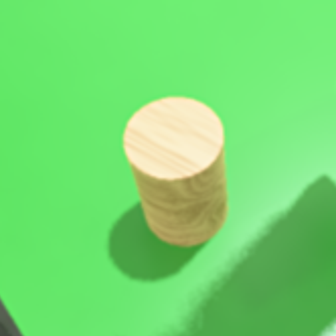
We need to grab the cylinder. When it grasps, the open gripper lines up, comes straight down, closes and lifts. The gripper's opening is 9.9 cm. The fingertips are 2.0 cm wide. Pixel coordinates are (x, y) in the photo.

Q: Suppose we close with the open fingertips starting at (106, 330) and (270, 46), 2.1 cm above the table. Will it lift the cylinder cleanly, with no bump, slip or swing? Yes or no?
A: Yes
